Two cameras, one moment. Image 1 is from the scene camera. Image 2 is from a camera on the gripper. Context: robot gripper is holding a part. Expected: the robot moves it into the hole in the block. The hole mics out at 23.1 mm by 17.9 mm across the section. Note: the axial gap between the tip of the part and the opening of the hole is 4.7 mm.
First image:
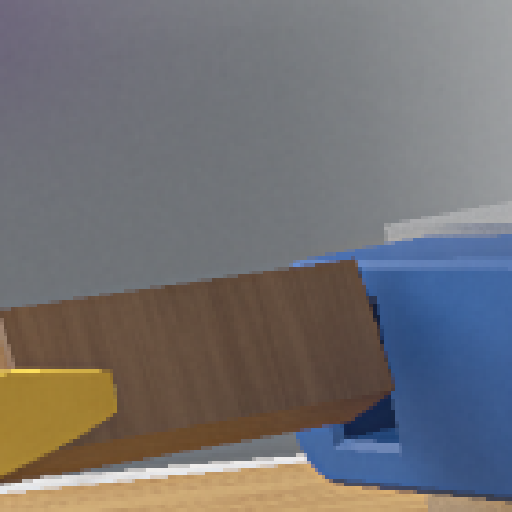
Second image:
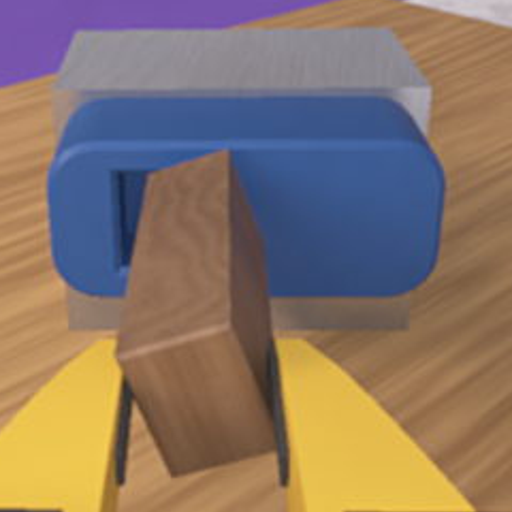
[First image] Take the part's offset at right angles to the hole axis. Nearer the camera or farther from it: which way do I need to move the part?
Farther from it.
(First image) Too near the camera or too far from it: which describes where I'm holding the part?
Too near the camera.
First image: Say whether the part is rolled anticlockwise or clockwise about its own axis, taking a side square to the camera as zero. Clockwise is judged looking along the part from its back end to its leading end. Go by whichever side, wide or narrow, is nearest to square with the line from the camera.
anticlockwise
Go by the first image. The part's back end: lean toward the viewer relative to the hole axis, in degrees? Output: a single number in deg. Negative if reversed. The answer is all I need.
-1
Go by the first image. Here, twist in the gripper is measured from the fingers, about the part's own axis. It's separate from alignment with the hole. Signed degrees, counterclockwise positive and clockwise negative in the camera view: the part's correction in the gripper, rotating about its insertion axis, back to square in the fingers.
-20°
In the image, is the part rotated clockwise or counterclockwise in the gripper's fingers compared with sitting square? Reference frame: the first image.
counterclockwise
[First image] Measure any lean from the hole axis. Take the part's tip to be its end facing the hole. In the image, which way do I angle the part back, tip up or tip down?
Tip up
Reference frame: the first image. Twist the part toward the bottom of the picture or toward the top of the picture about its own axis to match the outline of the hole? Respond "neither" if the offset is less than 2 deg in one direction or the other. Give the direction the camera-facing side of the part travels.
down
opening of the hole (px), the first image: (355, 374)
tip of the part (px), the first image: (355, 340)
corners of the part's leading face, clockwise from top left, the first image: (316, 295), (358, 263), (395, 386), (353, 416)
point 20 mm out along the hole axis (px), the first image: (247, 398)
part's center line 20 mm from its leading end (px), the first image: (243, 358)
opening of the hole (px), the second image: (160, 224)
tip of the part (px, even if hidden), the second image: (207, 206)
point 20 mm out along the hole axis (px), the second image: (156, 277)
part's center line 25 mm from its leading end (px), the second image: (204, 270)
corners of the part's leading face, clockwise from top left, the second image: (153, 174), (225, 150), (259, 238), (189, 260)
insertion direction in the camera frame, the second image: [0.03, -0.36, 0.93]
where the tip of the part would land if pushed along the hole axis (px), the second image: (206, 195)
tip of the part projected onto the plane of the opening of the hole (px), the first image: (380, 334)
